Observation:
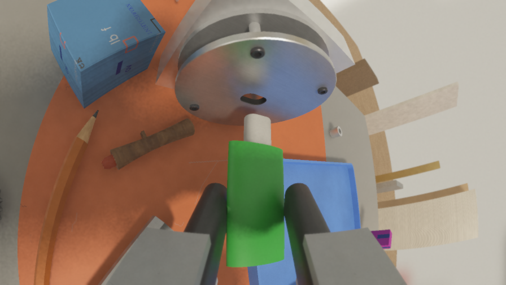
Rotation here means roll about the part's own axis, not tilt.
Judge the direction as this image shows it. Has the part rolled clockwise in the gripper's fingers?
Yes

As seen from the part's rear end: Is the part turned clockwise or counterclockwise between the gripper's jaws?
Clockwise

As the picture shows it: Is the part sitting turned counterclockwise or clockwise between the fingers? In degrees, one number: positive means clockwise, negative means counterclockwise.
30.5

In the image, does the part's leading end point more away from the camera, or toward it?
Away
